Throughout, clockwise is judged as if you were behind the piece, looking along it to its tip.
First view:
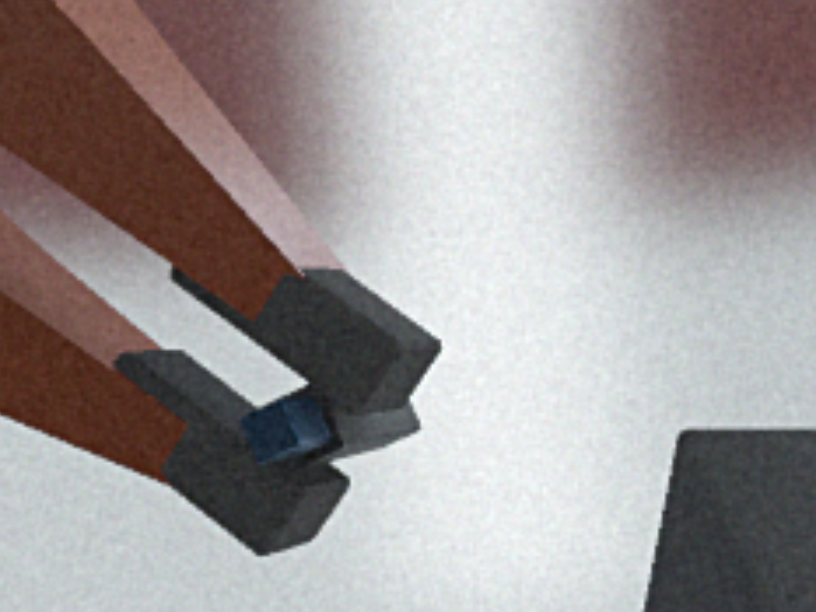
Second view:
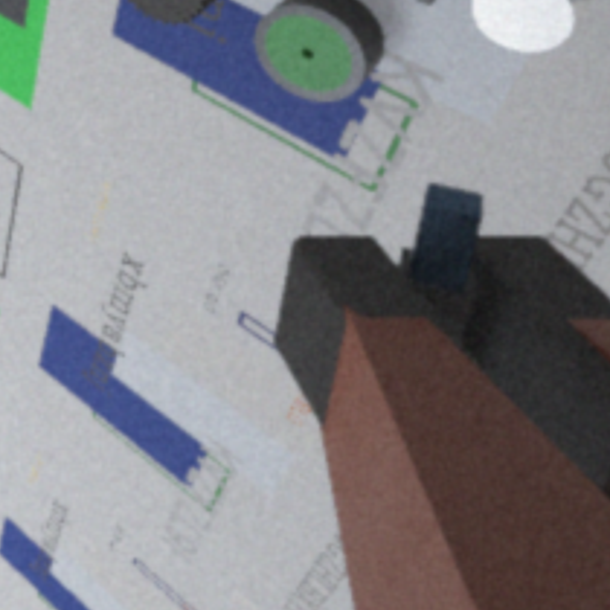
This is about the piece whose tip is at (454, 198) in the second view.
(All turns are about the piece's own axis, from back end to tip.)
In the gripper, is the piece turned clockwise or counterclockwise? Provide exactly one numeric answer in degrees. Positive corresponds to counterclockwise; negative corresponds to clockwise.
30.5
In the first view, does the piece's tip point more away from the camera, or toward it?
Toward
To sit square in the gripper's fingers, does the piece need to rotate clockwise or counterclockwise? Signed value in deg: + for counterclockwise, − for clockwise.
-30.5
